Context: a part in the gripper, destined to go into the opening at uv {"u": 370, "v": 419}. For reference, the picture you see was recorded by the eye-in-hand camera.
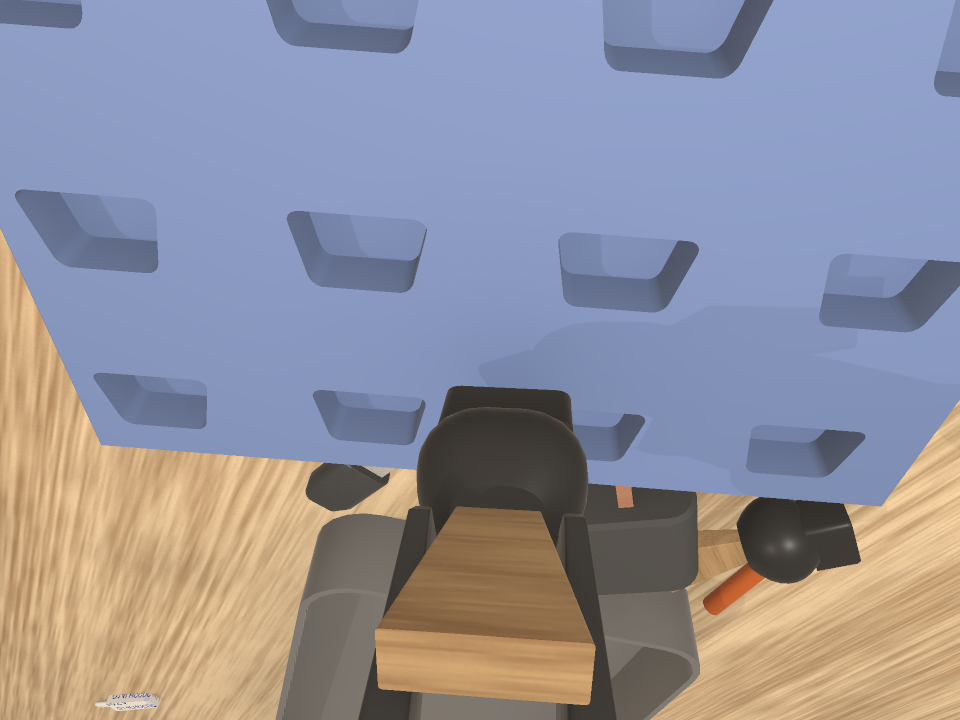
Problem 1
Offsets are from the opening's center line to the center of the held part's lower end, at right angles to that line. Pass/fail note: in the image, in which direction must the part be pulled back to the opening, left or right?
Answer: Left
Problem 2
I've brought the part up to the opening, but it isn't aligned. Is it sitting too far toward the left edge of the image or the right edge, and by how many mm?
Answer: The right edge, 27.4 mm
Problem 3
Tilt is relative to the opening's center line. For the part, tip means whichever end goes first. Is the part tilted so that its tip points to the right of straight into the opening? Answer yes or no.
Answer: yes
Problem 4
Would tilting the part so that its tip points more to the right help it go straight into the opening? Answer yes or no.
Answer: no
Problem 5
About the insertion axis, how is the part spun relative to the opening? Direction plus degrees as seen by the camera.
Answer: CCW 4°
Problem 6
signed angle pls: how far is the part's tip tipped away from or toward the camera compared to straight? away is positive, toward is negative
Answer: +19°
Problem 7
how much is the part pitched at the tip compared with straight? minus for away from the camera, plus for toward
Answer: -19°
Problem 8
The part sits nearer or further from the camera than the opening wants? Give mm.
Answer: Nearer, 14.0 mm.
